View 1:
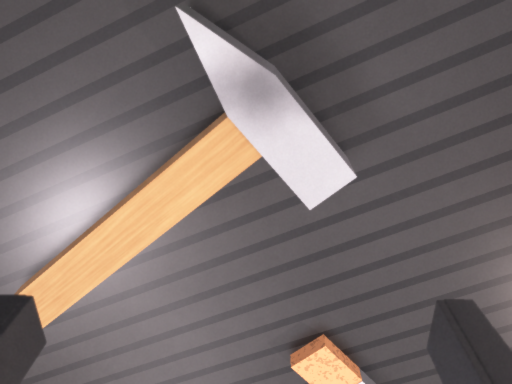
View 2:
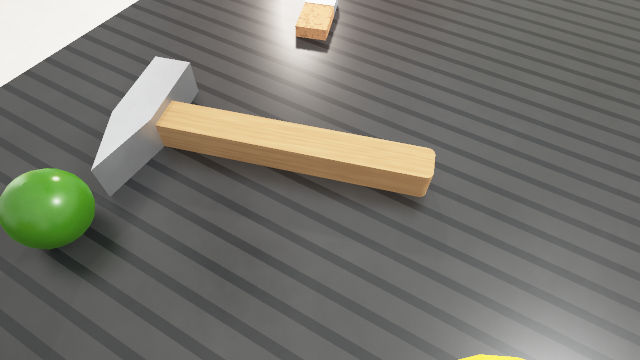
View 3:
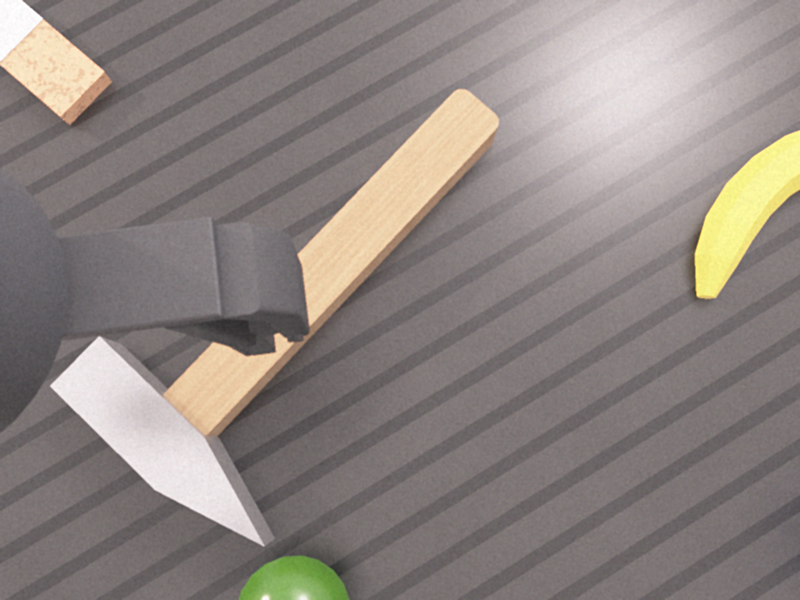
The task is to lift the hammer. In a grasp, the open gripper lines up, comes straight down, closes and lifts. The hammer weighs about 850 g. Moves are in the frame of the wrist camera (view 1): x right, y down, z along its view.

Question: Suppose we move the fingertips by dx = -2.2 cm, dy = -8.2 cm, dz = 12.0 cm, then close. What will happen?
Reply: A finger hits the hammer on the way in.
